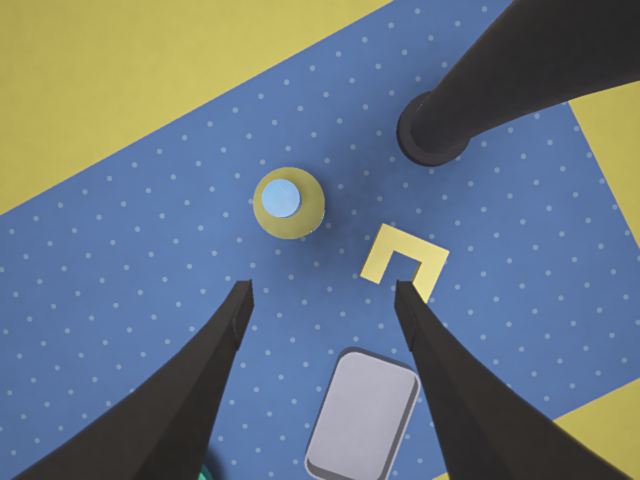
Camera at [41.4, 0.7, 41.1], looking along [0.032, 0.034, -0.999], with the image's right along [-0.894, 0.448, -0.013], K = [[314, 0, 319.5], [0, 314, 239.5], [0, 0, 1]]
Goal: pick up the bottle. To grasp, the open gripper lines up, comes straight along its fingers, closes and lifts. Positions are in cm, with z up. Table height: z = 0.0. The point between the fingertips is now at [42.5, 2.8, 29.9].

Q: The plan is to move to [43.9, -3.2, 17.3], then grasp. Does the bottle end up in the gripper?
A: Yes.

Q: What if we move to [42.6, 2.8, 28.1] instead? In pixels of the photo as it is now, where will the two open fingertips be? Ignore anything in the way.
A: [258, 283] and [381, 284]

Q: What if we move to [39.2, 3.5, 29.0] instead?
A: [340, 266] and [473, 267]

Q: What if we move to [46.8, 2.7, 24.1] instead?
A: [205, 304] and [298, 304]

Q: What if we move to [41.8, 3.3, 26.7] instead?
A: [284, 281] and [395, 281]
